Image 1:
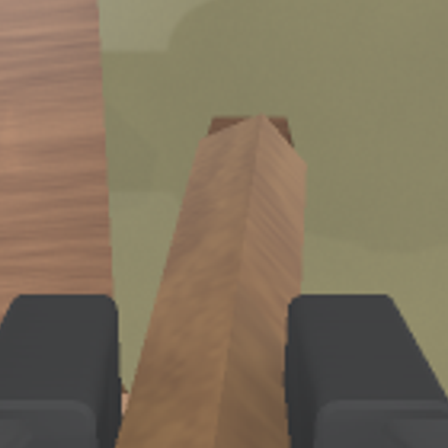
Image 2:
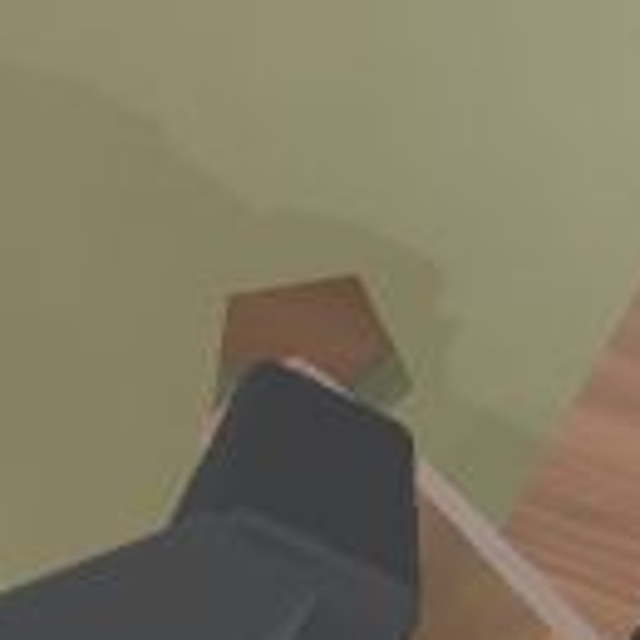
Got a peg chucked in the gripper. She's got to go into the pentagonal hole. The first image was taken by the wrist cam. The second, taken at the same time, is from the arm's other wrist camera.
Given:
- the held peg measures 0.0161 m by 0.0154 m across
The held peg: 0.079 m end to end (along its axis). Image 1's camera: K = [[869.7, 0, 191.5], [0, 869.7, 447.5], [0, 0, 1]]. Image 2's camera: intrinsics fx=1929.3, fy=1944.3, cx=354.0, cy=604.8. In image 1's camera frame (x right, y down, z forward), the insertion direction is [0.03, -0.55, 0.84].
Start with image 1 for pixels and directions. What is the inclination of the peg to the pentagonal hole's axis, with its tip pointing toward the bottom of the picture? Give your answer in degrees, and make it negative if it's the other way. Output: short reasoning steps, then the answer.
Tip at (249, 167)
50 mm back along its center line: (217, 365)
If it were straight, that would be at (262, 303)
The difference has a component of 65.7 px toward the bottom of the picture
At about 8.76 px/mm, that's 65.7 / 8.76 = 7.5 mm
Its back end leans asin(7.5 / 50) = 9° that way, so its tip points toward the top of the picture
=> -9
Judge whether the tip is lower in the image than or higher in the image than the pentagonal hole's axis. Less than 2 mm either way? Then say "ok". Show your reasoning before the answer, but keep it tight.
Tip at (249, 167), pentagonal hole at (247, 168)
Gap along the axis ≈ 13.1 mm
Pushed straight in, it lands at (247, 144)
Its miss has a component of 23.4 px toward the top of the picture
Scale that way ≈ 6.27 px/mm
Offset = 23.4 / 6.27 = 3.7 mm
=> higher
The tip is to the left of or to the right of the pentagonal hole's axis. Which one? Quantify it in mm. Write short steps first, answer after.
Tip at (249, 167), pentagonal hole at (247, 168)
Gap along the axis ≈ 13.1 mm
Pushed straight in, it lands at (247, 144)
Its miss has a component of 1.5 px to the left
Scale that way ≈ 6.15 px/mm
Offset = 1.5 / 6.15 = 0.2 mm
=> left, 0.2 mm
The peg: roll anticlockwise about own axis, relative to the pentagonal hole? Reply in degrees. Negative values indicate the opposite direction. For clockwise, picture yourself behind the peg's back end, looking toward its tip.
+25
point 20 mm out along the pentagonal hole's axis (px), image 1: (251, 206)
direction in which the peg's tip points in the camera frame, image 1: [0.12, -0.66, 0.74]
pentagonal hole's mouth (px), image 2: (307, 371)
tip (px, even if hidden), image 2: (291, 452)
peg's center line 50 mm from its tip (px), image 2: (415, 626)
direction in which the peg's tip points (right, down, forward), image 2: [-0.18, -0.28, 0.94]
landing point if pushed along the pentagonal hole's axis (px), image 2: (291, 408)
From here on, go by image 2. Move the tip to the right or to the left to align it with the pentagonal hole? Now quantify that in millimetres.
right, 1.5 mm
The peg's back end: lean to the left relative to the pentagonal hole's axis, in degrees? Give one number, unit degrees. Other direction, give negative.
-8
